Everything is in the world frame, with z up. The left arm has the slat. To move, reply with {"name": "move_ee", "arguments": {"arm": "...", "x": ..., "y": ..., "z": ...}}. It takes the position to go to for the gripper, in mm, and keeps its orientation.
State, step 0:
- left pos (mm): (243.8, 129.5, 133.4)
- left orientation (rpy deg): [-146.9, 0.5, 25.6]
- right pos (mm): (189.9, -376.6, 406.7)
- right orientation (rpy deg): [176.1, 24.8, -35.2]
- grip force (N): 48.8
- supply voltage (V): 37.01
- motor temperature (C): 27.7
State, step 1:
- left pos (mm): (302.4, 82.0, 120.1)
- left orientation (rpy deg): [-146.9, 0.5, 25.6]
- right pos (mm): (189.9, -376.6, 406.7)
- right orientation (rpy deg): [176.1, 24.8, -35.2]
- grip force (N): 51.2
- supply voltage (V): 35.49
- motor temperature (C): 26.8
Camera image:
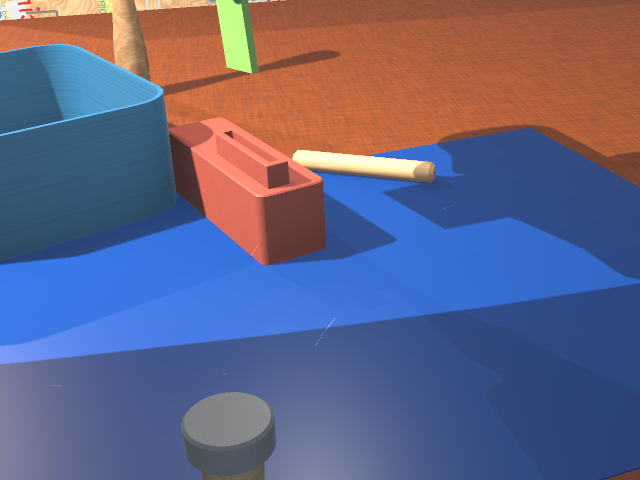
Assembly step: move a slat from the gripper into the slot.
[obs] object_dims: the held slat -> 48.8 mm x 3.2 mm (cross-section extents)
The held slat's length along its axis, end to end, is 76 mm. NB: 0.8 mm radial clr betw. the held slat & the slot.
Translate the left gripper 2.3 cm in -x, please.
{"name": "move_ee", "arguments": {"arm": "left", "x": 279.4, "y": 82.0, "z": 120.1}}

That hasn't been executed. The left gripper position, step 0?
(243.8, 129.5, 133.4)

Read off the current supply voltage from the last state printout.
35.49 V
